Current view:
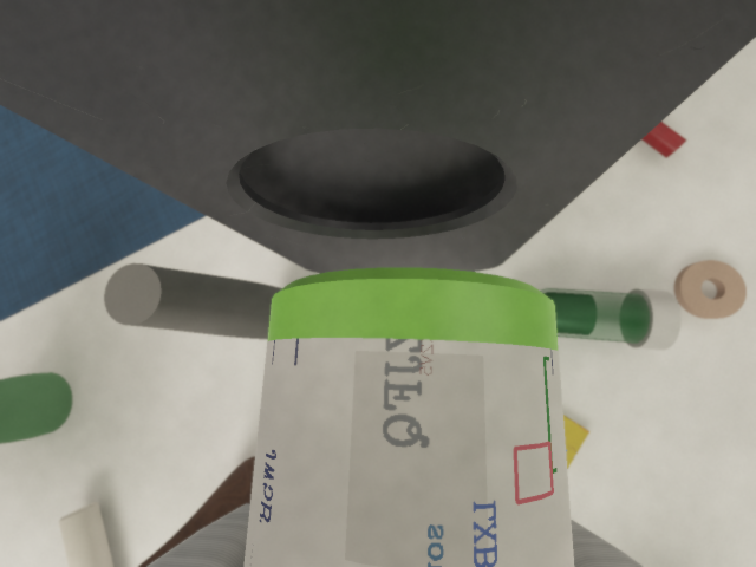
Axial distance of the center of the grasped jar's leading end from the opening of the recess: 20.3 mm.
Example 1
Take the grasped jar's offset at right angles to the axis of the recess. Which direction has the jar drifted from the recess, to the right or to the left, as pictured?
It has drifted to the right.
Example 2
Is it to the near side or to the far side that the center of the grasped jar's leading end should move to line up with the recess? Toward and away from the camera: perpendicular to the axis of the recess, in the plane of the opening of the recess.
Far side
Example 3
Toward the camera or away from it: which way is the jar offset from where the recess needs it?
Toward
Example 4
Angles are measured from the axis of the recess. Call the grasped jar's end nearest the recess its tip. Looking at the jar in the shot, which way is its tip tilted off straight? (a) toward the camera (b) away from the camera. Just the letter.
b
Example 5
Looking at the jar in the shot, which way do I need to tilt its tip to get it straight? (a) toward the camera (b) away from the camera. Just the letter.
a
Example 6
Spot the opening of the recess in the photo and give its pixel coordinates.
(372, 204)
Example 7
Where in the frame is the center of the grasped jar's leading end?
(408, 299)
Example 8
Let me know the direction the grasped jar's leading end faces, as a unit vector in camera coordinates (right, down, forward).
[0.04, -0.97, 0.22]
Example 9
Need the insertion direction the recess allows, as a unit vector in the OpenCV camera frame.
[0.00, -0.99, 0.14]
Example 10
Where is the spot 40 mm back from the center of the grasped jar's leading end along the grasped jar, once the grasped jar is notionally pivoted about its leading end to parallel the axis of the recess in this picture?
(411, 524)
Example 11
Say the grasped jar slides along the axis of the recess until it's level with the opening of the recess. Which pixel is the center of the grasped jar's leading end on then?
(407, 198)
